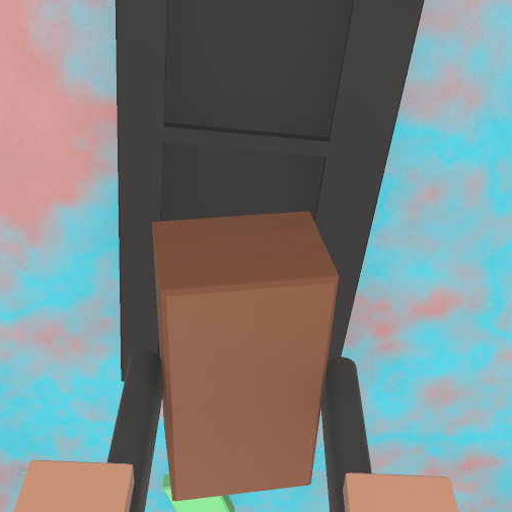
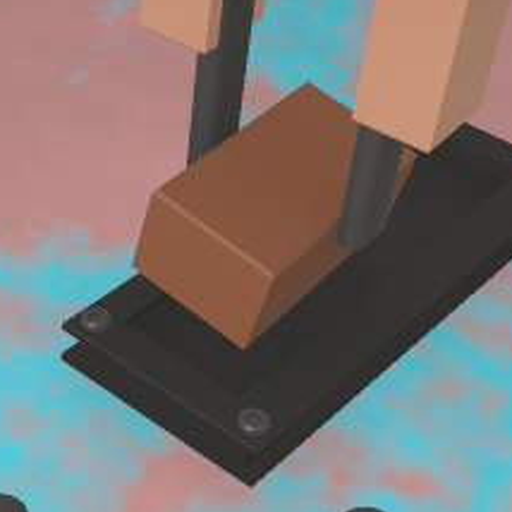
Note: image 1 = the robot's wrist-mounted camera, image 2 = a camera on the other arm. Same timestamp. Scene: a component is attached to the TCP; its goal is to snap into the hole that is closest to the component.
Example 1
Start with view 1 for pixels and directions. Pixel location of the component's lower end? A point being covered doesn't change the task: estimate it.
(228, 326)
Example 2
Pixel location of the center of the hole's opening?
(233, 268)
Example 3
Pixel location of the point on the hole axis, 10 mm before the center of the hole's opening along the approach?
(231, 293)
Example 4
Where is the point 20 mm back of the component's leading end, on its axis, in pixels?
(244, 391)
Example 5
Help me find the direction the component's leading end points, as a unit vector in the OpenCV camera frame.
[-0.15, -0.61, 0.78]
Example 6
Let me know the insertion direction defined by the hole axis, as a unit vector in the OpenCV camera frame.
[0.04, -0.61, 0.79]
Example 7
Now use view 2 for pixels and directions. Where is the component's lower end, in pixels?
(262, 246)
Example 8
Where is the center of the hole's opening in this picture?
(263, 296)
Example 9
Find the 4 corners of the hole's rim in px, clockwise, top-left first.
(122, 322), (283, 211), (395, 272), (239, 396)
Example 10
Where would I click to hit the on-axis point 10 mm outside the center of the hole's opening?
(268, 263)
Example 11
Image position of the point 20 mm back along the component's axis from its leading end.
(288, 181)
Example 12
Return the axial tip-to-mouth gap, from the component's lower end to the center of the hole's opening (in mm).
17.0 mm
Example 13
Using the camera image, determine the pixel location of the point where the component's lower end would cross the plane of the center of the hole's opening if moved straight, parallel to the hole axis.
(253, 303)
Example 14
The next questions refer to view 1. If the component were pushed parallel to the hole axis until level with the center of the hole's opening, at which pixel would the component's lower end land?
(231, 281)
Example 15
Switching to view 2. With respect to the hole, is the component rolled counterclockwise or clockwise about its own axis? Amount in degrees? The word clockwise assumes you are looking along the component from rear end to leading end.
Counterclockwise, 4°
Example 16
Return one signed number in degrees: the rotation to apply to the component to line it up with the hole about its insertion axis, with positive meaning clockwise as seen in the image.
4
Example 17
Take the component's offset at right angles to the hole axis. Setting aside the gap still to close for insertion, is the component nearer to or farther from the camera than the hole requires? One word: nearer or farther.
nearer
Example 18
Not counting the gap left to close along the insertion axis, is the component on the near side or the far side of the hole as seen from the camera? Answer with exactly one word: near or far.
near
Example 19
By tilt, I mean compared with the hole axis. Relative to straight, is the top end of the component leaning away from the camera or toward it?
It leans 6 degrees toward the camera.
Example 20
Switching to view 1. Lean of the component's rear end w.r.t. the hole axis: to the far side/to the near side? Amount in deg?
0°
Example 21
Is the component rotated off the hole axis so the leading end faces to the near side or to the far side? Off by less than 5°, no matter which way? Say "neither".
neither
